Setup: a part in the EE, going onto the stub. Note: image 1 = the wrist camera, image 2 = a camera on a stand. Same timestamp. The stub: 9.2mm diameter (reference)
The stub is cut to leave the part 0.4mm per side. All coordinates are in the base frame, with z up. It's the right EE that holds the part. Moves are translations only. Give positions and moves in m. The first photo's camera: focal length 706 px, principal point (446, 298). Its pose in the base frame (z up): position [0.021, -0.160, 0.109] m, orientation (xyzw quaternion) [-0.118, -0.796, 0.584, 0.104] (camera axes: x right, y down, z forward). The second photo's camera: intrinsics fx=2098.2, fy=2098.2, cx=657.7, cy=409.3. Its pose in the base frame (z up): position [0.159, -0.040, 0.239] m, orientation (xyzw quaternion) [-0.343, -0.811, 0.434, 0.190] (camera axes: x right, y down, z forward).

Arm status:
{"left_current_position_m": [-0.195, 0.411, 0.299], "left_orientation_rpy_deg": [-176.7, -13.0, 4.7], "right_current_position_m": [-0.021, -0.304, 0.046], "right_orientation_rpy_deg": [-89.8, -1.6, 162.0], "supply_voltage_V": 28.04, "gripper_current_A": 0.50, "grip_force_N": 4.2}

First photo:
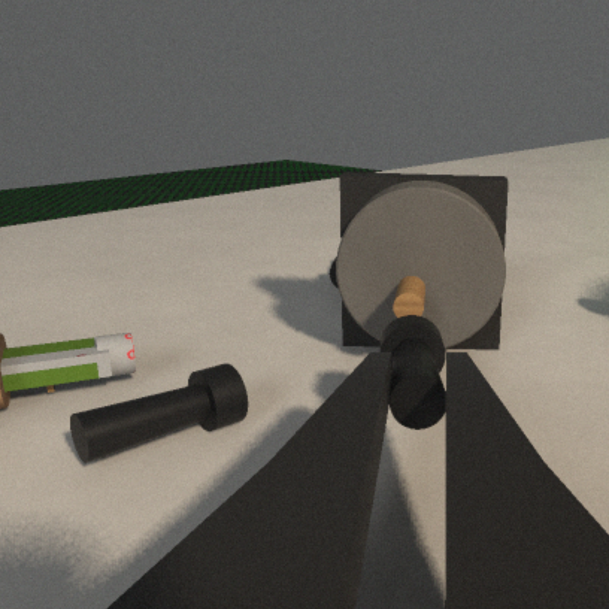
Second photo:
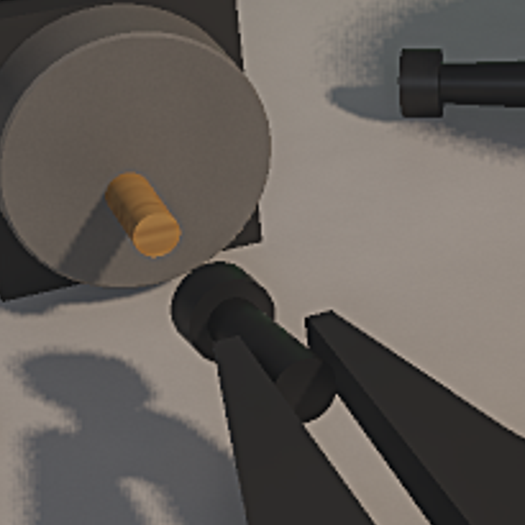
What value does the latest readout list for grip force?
4.2 N
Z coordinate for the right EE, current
0.046
